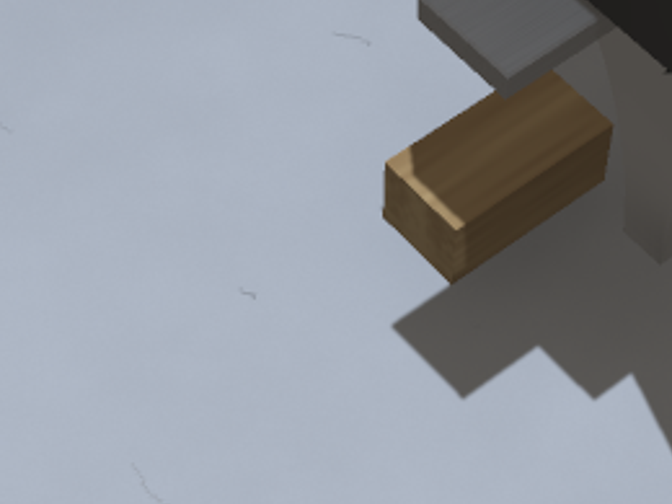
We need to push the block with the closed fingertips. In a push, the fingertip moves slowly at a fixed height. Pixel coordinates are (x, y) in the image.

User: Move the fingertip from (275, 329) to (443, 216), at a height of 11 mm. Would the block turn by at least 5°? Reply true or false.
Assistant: false
